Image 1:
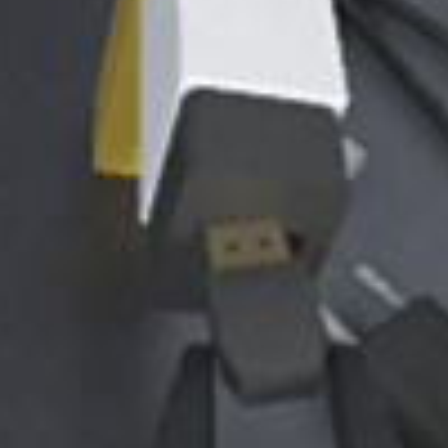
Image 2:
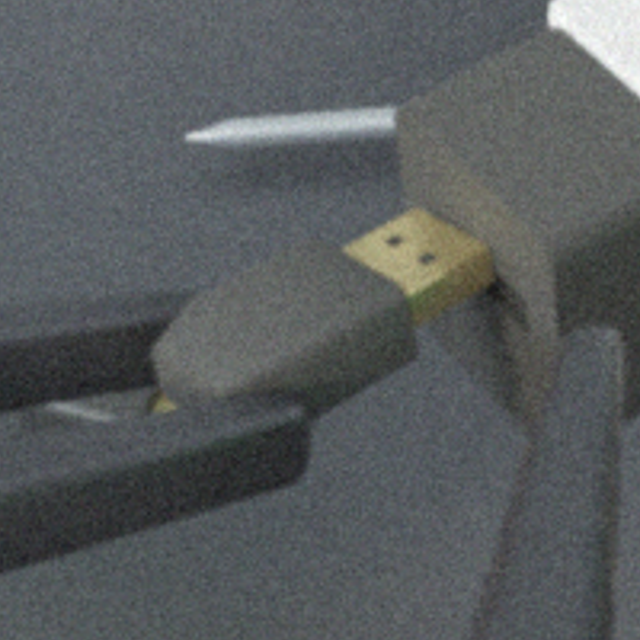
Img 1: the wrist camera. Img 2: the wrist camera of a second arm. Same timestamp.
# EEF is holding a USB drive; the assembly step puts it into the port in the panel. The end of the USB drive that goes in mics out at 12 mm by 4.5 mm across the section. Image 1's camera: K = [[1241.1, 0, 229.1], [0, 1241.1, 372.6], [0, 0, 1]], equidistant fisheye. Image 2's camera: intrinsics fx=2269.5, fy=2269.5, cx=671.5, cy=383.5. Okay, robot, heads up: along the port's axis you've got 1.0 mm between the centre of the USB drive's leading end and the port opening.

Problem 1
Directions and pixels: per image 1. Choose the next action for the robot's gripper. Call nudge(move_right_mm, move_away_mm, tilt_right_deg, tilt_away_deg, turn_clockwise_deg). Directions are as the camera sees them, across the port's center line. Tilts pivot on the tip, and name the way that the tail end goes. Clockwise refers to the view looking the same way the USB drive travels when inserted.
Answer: nudge(3.8, 4.0, -7, 4, 14)
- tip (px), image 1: [242, 231]
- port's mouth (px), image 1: [265, 240]
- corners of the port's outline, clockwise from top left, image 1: [232, 226], [306, 235], [297, 254], [225, 246]
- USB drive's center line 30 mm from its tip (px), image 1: [277, 370]
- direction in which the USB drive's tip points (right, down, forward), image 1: [-0.17, -0.76, 0.63]
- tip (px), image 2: [456, 243]
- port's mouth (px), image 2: [492, 283]
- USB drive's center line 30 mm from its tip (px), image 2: [220, 378]
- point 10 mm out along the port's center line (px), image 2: [413, 328]
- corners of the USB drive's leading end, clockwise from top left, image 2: [417, 206], [490, 245], [496, 282], [423, 242]
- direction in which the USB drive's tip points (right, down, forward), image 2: [0.72, -0.47, 0.52]
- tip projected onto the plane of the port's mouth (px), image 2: [464, 239]
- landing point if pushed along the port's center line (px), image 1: [241, 226]
